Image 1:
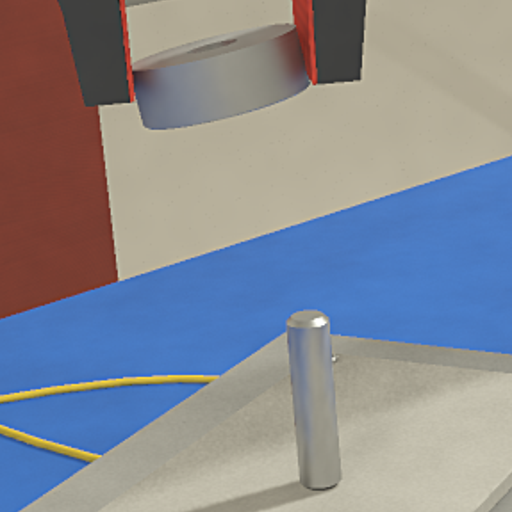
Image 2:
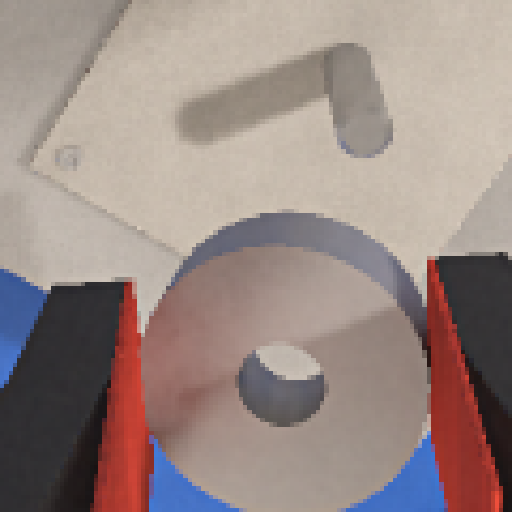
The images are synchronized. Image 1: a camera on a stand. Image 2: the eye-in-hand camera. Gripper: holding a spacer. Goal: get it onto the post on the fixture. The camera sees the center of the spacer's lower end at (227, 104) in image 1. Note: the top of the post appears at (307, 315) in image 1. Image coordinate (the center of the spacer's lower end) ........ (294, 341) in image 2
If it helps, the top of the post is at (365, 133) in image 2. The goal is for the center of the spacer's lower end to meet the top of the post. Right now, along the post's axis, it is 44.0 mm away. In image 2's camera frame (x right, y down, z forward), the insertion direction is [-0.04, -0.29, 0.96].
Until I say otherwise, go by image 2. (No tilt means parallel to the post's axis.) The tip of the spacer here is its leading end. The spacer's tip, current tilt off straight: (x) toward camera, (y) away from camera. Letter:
y
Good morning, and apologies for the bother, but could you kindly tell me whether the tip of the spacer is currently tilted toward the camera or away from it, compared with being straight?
Away
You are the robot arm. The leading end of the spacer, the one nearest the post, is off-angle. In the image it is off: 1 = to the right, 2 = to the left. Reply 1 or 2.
1
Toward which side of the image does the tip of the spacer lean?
Right
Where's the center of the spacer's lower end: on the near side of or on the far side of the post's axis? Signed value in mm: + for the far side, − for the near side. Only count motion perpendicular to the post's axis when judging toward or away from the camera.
7
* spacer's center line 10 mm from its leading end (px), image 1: (212, 50)
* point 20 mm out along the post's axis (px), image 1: (298, 214)
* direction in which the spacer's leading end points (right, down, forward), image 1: [0.24, 0.94, 0.24]
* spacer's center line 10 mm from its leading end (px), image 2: (282, 382)
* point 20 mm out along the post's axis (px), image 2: (378, 185)
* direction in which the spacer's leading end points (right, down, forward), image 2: [0.12, -0.23, 0.96]
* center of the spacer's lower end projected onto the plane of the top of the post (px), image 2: (284, 194)
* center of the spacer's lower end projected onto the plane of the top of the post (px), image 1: (248, 337)
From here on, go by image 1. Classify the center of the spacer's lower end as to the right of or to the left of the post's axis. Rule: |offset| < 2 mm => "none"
left
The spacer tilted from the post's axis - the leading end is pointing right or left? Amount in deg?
9° right
